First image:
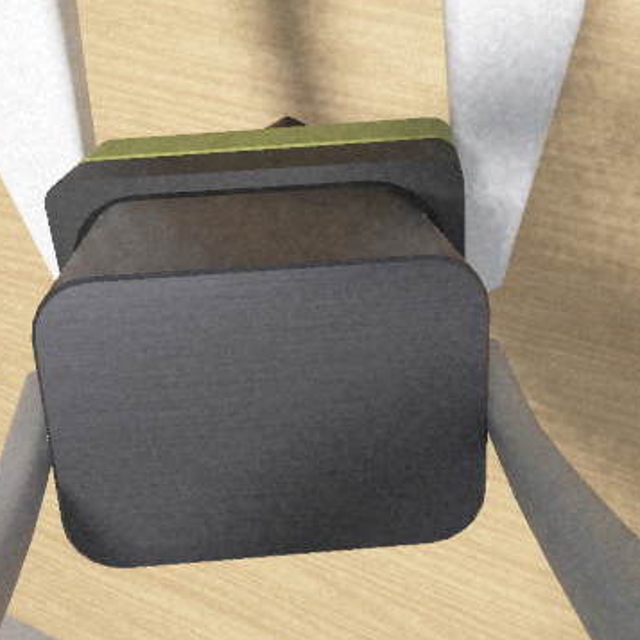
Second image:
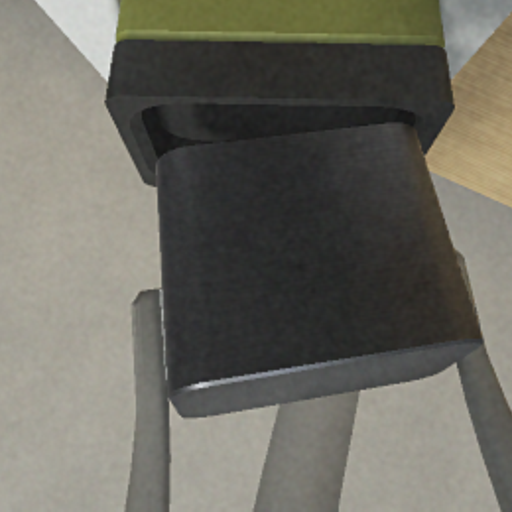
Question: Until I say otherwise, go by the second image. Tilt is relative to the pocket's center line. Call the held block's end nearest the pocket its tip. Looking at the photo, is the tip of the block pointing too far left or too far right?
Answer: It's pointing too far left.

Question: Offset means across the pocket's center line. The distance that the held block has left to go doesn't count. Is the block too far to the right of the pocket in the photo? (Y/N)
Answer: Y

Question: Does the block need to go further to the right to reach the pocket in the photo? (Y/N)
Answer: N

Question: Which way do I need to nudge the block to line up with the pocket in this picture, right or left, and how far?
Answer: Left, 1 mm

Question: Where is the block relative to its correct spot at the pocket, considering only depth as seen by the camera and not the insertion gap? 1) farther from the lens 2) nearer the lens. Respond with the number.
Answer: 2

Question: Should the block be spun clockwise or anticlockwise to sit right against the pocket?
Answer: anticlockwise

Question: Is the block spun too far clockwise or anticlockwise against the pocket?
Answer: clockwise

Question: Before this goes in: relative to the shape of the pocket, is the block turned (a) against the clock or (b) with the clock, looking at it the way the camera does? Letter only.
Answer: b

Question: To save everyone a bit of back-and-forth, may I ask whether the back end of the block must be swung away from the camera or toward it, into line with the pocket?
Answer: Away

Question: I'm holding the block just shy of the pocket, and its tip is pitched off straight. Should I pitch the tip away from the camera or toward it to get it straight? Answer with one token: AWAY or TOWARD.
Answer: TOWARD

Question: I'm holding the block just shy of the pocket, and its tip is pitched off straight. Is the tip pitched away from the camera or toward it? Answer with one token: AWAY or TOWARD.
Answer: AWAY
